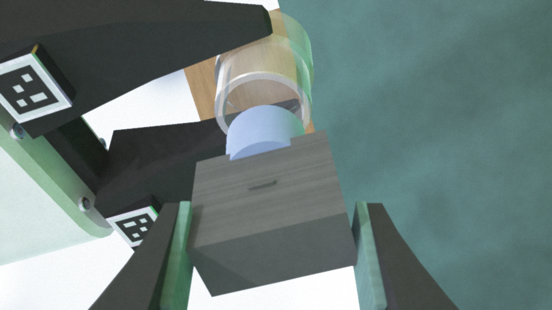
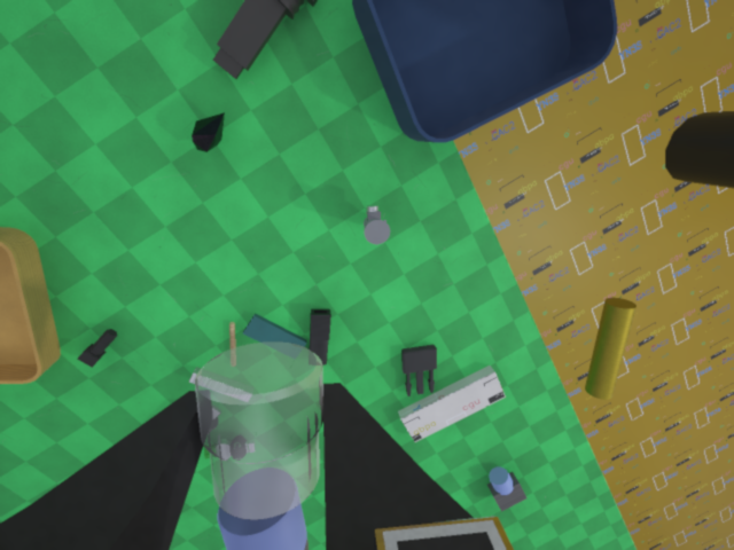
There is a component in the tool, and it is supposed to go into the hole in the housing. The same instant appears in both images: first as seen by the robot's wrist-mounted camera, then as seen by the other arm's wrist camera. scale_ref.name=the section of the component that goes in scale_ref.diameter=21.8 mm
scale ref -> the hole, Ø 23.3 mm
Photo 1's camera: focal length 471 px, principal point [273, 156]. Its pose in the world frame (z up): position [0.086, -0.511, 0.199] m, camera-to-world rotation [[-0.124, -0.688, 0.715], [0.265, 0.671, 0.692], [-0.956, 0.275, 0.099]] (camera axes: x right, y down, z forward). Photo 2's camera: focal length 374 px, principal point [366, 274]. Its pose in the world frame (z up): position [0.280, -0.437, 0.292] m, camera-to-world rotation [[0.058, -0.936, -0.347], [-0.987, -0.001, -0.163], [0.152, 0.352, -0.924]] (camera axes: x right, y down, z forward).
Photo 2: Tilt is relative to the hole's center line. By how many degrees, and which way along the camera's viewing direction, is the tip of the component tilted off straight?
4° toward the camera

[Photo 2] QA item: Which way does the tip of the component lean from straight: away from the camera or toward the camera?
The tip leans 4° toward the camera.

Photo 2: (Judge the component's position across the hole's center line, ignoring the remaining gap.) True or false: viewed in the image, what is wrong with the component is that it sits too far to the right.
False
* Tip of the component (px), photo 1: [266, 137]
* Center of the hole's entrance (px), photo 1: [263, 113]
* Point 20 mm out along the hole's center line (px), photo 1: [262, 162]
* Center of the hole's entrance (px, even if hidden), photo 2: [268, 476]
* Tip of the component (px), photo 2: [257, 498]
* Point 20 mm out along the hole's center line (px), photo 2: [272, 535]
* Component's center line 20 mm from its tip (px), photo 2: [270, 547]
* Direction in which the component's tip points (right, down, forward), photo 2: [-0.10, -0.94, -0.34]
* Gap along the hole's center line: 7 mm
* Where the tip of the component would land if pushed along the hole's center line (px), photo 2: [256, 477]
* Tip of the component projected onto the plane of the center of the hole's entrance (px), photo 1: [266, 121]

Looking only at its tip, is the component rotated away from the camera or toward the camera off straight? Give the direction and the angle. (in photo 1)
Away from the camera, 8°
